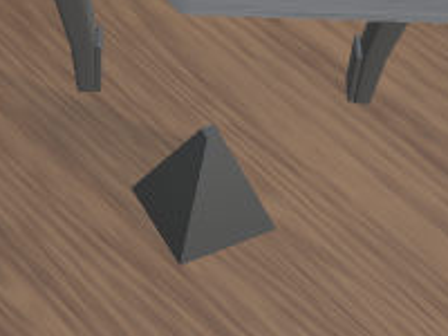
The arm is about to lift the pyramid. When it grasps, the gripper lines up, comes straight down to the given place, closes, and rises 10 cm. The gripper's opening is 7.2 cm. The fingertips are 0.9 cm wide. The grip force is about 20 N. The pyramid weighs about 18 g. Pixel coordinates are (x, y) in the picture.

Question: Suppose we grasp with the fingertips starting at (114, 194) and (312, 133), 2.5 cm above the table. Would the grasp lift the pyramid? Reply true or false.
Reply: true
